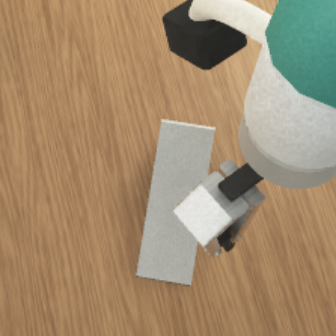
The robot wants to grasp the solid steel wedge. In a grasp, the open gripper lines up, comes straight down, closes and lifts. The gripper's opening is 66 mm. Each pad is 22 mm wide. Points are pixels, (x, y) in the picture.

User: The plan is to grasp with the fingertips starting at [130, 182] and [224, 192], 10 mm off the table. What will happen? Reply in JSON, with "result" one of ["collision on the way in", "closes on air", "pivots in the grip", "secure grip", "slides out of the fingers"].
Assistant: {"result": "secure grip"}
